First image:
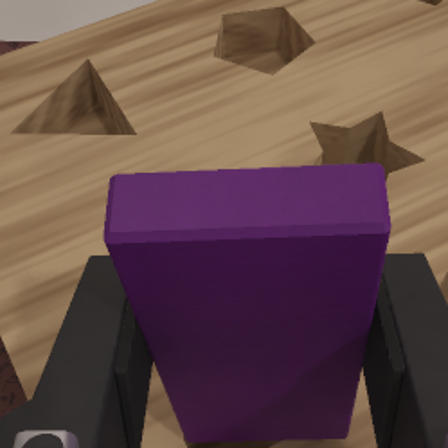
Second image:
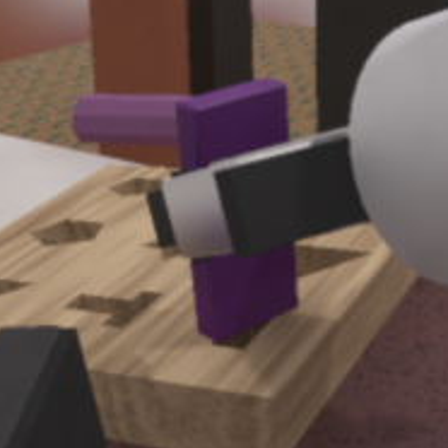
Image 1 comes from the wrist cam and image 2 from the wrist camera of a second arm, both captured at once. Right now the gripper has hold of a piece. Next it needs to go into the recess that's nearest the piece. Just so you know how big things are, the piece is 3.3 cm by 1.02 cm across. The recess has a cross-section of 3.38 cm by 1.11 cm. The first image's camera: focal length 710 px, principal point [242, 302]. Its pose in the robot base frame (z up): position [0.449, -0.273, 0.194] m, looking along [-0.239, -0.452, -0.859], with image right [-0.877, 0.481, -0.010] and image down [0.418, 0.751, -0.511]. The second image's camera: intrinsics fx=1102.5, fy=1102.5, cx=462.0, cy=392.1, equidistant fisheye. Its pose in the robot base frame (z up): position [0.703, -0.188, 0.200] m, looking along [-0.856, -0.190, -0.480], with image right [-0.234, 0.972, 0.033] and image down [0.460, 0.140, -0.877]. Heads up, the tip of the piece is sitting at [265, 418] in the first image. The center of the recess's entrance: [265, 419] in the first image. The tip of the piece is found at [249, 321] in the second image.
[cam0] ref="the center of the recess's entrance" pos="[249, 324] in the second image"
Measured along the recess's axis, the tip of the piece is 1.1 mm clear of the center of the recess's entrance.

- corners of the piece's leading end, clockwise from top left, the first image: [191, 401], [340, 397], [343, 435], [190, 439]
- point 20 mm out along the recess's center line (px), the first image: [267, 379]
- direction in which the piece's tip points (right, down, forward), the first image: [0.06, 0.49, 0.87]
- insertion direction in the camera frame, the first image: [0.01, 0.51, 0.86]
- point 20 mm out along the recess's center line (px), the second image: [245, 264]
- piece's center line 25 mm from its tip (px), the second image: [243, 247]
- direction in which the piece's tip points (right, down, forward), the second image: [-0.02, 0.85, 0.53]
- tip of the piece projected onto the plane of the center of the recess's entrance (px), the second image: [249, 324]
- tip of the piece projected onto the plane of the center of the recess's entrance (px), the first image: [265, 420]
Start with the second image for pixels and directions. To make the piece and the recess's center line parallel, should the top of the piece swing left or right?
right
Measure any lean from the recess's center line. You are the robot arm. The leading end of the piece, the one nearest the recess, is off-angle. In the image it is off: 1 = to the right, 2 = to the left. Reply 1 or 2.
1
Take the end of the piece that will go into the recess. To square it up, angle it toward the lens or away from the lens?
Toward the lens
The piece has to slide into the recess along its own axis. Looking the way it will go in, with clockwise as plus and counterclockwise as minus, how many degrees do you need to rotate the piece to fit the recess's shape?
-28.6°
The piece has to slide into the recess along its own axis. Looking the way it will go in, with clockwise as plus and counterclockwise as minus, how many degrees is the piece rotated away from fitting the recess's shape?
+28.6°
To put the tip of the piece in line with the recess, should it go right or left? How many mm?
0 mm
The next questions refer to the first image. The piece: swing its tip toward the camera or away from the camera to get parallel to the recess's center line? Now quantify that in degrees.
toward, 1.5 degrees
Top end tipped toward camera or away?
toward
